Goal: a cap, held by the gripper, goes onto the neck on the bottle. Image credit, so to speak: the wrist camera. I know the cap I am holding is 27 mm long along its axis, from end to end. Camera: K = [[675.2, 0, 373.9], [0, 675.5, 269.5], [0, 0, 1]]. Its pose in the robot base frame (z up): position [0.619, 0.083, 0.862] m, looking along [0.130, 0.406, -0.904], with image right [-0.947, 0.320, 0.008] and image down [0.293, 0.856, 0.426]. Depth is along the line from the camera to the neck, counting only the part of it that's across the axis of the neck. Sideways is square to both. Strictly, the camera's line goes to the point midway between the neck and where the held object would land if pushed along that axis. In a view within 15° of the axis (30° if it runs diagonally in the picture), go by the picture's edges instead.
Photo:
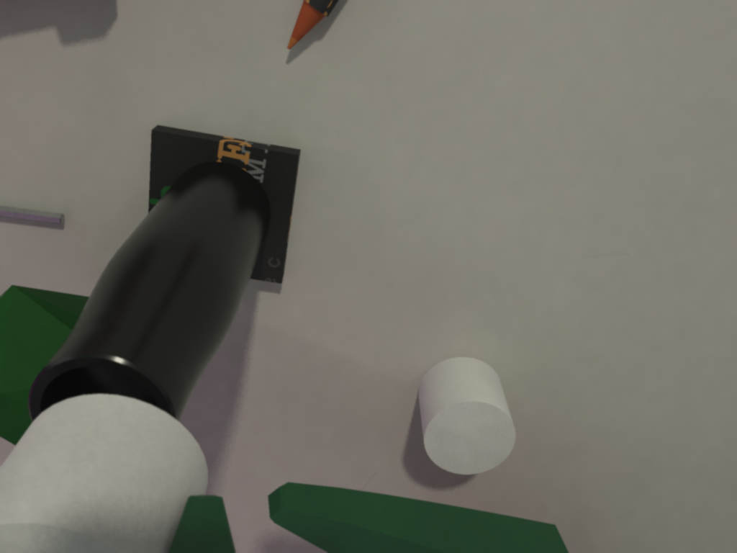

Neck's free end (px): [101, 416]
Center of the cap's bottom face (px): [116, 468]
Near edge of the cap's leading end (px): [151, 403]
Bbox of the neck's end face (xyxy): [30, 357, 171, 471]
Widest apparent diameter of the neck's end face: 145 px
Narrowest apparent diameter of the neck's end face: 109 px
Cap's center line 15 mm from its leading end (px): [81, 539]
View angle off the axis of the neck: 42 deg
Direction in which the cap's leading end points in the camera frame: [-0.01, -0.43, 0.90]
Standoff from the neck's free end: 8.0 mm
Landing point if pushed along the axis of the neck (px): [131, 437]
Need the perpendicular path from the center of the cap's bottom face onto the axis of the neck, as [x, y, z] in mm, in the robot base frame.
[2.8, -5.7, 0.0]
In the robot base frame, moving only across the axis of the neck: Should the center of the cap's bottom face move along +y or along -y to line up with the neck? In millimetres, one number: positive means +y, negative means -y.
-5.7
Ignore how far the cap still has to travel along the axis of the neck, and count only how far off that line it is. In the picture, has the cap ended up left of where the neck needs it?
No
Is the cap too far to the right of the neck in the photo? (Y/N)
Y
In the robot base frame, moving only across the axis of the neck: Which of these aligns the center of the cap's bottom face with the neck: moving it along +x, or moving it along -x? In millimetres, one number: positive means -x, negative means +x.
-2.8
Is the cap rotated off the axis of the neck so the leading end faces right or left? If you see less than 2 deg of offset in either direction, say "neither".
neither
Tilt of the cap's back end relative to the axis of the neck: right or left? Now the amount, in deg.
0 deg
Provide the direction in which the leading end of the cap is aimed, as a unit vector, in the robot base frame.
[0.00, 0.00, -1.00]
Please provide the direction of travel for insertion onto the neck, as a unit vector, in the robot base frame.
[0.00, 0.00, -1.00]
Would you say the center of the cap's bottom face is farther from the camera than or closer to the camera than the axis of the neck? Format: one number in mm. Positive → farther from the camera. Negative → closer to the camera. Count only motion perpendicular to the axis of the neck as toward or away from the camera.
1.6
